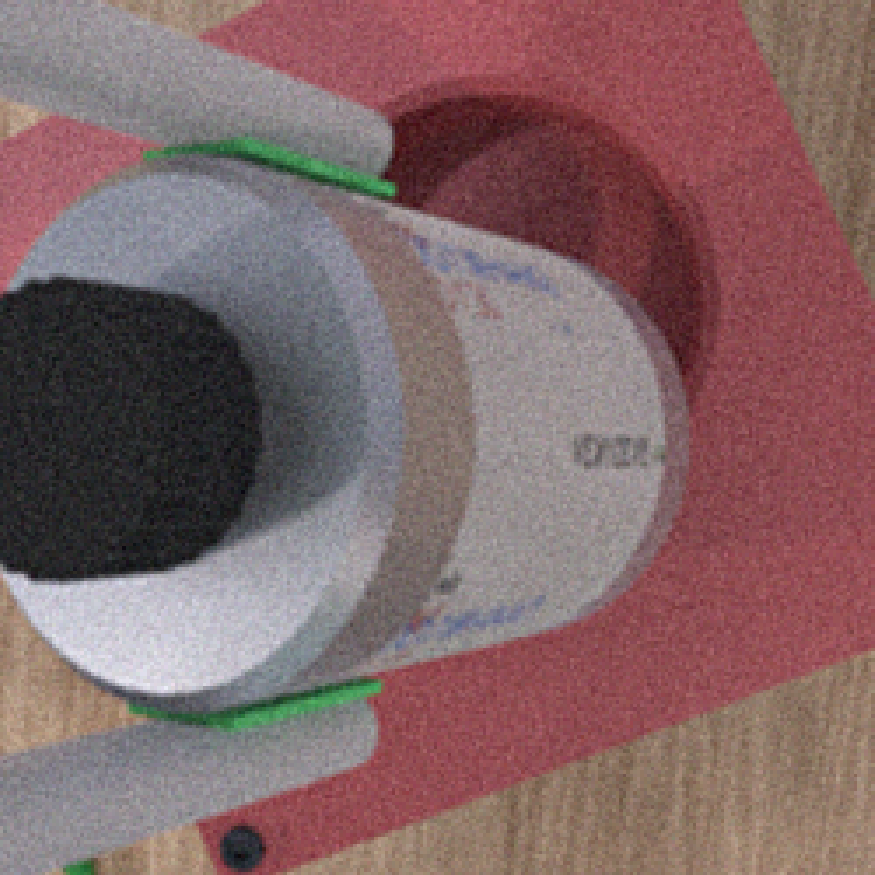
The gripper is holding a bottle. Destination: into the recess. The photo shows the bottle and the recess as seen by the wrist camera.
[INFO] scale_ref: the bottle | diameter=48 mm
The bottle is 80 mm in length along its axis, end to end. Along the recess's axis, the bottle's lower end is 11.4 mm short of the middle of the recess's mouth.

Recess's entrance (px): [486, 305]
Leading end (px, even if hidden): [511, 441]
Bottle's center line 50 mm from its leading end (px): [276, 435]
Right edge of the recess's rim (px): [704, 304]
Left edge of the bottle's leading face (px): [365, 438]
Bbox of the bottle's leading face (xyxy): [365, 267, 679, 615]
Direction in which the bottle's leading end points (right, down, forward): [0.54, 0.02, 0.84]
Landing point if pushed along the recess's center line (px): [519, 433]
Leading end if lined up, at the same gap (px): [476, 304]
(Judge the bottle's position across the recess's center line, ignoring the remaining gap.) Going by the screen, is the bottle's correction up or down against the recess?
The correction is up on the screen.
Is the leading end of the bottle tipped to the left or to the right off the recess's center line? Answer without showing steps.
Right
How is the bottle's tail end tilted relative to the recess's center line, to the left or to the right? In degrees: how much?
Left, 22 degrees
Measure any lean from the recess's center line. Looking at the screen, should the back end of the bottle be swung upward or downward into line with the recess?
downward
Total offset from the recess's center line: 17.8 mm
